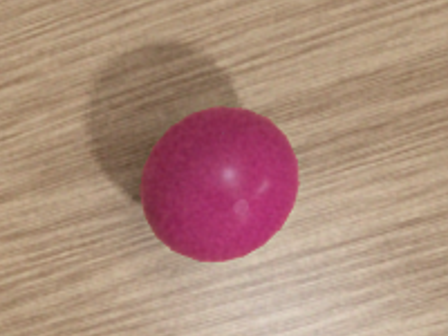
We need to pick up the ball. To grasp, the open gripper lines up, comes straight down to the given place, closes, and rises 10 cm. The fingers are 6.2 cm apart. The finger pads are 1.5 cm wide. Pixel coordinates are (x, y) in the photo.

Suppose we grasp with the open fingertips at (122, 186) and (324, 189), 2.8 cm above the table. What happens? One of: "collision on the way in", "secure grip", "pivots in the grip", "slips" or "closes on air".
secure grip
